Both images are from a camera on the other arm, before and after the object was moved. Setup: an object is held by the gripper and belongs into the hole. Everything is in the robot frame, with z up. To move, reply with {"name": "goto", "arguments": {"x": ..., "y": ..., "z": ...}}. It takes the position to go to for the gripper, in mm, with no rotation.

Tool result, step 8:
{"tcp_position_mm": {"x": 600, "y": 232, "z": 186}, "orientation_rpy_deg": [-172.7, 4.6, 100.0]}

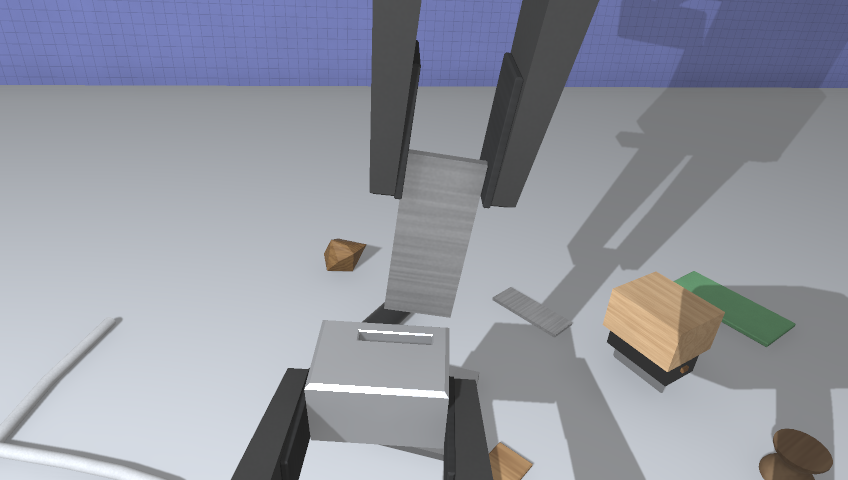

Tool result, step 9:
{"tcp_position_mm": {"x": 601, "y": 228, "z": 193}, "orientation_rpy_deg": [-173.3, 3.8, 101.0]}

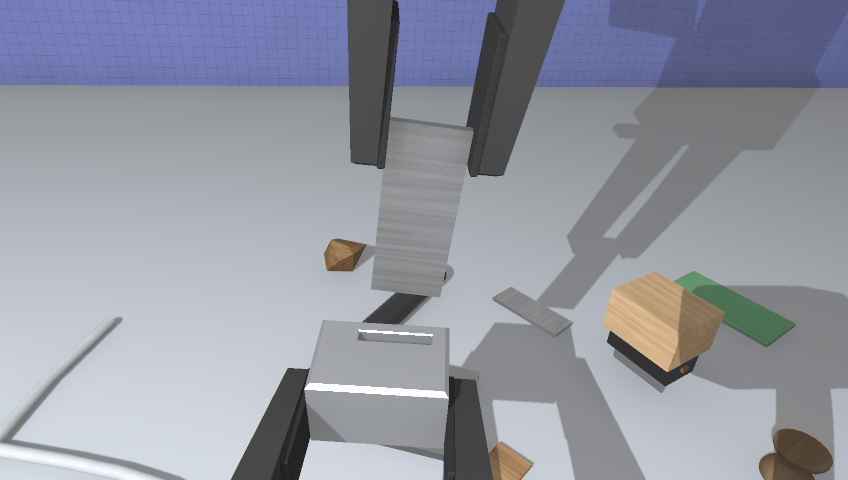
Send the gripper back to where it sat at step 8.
{"name": "goto", "arguments": {"x": 600, "y": 232, "z": 186}}
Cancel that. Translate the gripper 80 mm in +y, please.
{"name": "goto", "arguments": {"x": 601, "y": 308, "z": 193}}
